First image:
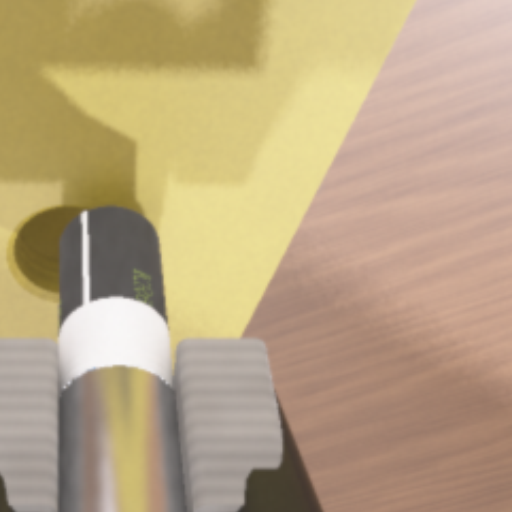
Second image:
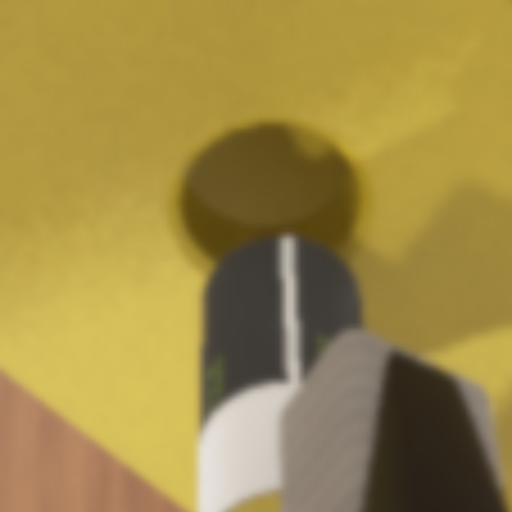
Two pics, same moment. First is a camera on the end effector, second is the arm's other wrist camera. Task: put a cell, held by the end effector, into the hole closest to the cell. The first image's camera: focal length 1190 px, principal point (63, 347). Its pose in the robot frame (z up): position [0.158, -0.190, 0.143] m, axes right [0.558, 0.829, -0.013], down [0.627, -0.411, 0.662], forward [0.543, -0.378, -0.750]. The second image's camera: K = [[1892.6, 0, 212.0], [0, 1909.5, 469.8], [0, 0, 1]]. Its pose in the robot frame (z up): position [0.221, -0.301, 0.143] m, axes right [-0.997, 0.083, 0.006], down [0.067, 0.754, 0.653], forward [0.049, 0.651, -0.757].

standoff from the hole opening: 2.4 mm
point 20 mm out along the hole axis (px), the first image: (65, 383)
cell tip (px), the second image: (280, 300)
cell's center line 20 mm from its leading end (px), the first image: (115, 376)

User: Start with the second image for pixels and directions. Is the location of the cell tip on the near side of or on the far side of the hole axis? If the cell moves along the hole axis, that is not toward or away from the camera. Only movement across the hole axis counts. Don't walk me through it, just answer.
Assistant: far side

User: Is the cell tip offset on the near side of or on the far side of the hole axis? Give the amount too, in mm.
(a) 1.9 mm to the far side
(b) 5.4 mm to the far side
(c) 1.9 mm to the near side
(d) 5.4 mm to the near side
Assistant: b
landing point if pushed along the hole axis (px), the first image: (109, 231)
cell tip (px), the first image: (109, 245)
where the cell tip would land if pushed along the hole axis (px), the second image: (279, 279)
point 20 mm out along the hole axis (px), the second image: (281, 406)
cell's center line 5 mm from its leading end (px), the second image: (282, 348)
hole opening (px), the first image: (68, 255)
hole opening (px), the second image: (270, 210)
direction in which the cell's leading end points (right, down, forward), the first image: [0.00, -0.66, 0.75]
